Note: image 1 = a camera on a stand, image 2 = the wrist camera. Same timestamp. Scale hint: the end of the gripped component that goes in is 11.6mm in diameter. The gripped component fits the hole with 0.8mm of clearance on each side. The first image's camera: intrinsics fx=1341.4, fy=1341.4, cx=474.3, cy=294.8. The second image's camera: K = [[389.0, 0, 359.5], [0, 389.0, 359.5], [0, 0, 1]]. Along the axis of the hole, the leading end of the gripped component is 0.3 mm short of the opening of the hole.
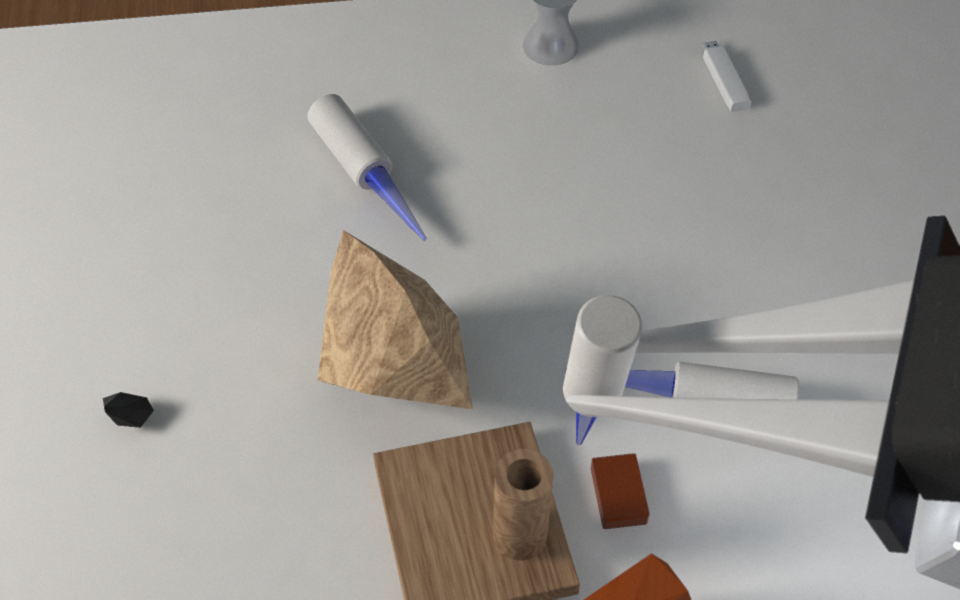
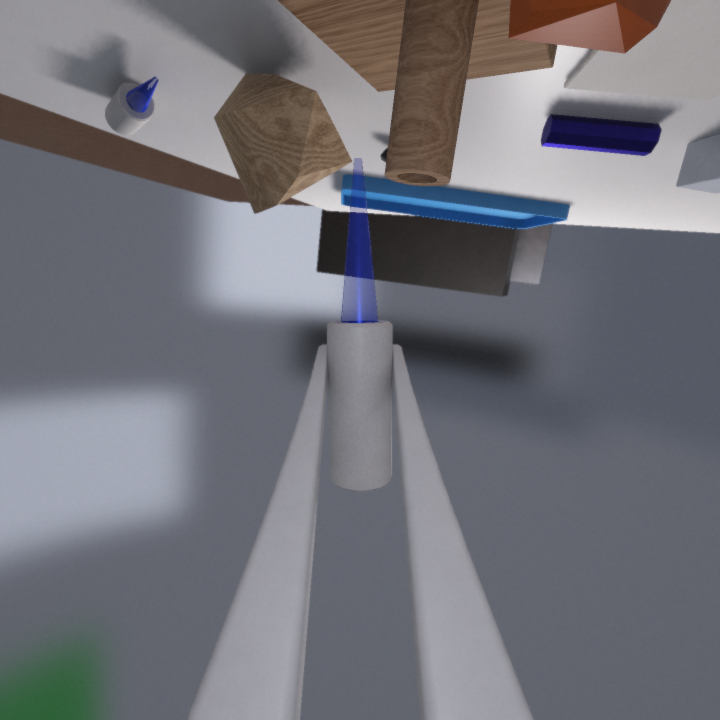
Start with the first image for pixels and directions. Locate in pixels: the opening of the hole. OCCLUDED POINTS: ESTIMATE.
(524, 474)

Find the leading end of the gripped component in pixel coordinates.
(579, 442)

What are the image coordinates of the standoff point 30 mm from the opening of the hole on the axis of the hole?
(527, 433)

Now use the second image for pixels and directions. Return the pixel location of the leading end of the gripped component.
(358, 159)

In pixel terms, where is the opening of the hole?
(417, 178)

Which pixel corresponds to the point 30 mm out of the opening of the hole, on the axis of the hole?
(404, 271)

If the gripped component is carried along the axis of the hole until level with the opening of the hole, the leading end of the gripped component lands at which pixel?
(358, 157)

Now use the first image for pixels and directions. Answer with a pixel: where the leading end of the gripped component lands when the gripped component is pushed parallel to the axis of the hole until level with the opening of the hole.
(579, 442)

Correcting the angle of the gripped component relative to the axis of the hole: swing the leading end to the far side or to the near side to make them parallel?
near side

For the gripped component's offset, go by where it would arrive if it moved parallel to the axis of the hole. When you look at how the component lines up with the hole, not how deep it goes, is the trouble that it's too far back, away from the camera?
Yes

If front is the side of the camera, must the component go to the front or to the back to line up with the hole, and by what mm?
To the front, 15.9 mm.

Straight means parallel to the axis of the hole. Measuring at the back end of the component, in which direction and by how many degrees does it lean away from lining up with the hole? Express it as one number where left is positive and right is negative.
-2°

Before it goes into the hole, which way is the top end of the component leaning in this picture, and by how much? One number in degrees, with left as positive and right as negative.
-2°

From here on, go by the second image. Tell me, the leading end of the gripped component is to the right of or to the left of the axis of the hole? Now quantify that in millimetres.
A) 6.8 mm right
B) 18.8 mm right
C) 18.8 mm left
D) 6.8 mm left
C

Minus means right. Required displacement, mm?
-18.8 mm
